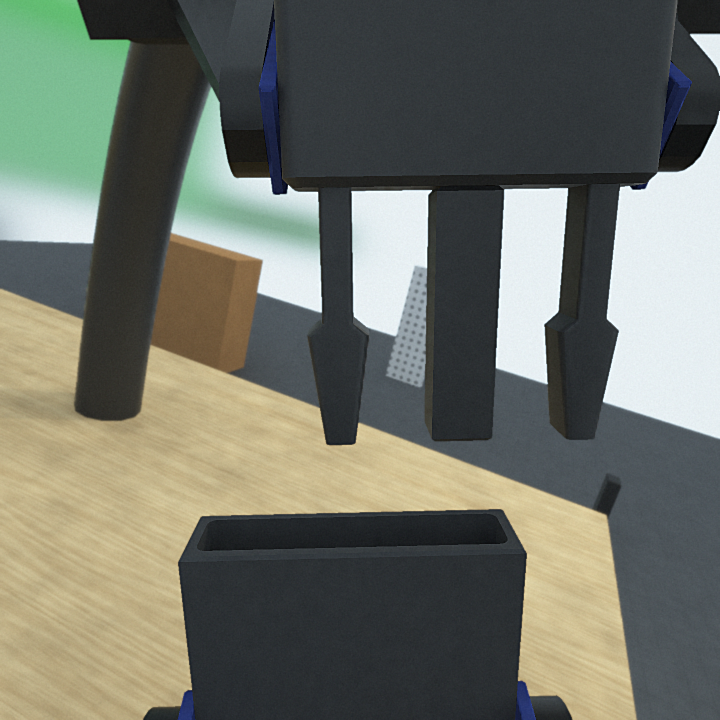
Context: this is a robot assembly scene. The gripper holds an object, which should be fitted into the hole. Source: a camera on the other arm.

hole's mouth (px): [352, 531]
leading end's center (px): [456, 432]
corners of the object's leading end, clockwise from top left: [327, 426], [575, 421], [596, 439], [325, 445]
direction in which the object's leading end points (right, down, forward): [0.01, 0.97, 0.25]
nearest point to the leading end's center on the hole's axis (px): [351, 448]
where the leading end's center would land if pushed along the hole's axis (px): [454, 510]
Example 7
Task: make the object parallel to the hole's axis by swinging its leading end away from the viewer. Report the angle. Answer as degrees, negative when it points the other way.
0
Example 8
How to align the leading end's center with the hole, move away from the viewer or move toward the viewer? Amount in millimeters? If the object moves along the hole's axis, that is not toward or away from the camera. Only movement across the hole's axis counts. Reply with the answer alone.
toward, 6.0 mm
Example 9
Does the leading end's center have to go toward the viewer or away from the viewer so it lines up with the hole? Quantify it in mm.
toward, 6.0 mm
